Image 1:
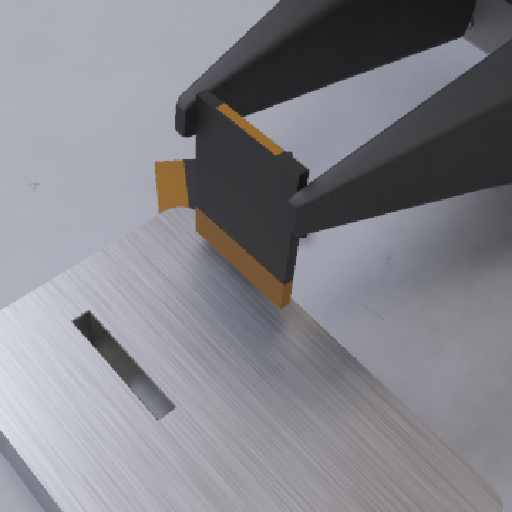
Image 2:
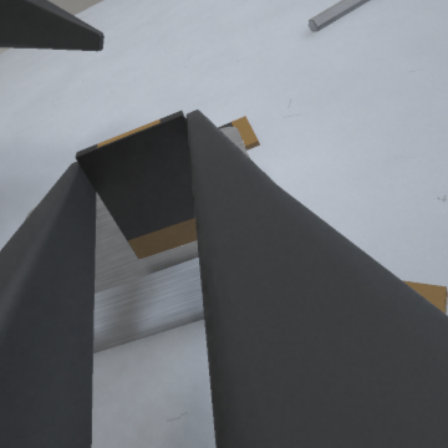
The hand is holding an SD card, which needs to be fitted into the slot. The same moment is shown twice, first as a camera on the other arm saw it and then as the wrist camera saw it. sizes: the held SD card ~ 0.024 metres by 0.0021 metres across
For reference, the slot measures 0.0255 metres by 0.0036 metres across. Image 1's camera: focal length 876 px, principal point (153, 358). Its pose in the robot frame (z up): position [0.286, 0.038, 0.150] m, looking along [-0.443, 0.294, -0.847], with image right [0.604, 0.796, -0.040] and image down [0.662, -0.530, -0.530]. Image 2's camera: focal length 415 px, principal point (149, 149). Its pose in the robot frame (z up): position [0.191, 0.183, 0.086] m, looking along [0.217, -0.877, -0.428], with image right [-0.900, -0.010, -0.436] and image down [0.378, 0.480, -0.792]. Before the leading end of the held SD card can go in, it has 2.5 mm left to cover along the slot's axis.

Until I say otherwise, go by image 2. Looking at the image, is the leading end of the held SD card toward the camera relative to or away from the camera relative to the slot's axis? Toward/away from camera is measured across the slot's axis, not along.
Toward
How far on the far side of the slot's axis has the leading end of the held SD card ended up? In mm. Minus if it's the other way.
-28.0
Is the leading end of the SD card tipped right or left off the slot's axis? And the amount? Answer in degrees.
Left, 1.5°
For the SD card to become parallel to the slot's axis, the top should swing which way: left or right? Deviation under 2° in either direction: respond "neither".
neither
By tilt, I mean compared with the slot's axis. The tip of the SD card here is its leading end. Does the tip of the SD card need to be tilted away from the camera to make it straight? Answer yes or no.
no
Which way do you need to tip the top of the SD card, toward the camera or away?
away
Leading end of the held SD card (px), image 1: (241, 266)
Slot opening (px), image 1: (122, 362)
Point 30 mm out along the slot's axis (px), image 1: (107, 254)
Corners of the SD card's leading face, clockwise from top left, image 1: (195, 231), (204, 226), (289, 304), (280, 309)
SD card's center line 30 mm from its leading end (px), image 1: (249, 139)
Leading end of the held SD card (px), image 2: (184, 241)
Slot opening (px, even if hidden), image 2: (176, 185)
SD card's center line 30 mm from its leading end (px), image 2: (131, 141)
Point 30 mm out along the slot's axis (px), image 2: (131, 102)
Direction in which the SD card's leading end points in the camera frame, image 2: [0.41, 0.79, 0.46]
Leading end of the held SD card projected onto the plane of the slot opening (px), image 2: (189, 249)
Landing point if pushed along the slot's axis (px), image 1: (240, 274)
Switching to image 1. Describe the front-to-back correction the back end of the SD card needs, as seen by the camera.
Leaning toward the camera
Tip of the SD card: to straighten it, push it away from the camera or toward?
Away
